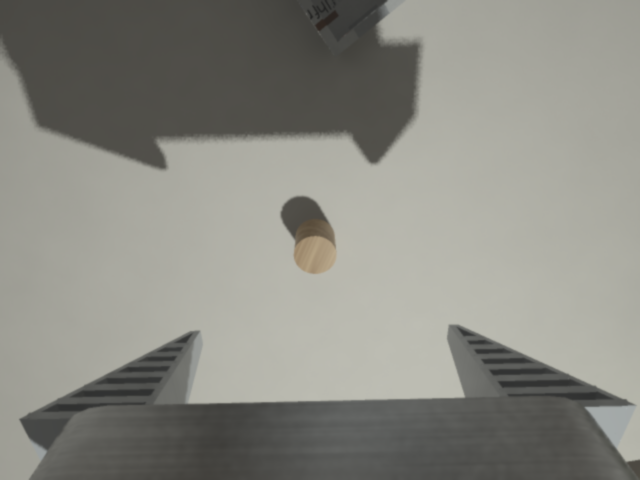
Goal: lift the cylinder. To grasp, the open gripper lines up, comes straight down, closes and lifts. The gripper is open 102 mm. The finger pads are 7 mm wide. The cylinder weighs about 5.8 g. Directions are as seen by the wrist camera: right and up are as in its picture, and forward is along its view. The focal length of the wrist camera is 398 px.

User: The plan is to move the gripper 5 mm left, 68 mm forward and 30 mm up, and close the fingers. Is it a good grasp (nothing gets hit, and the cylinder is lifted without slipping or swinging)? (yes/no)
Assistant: yes
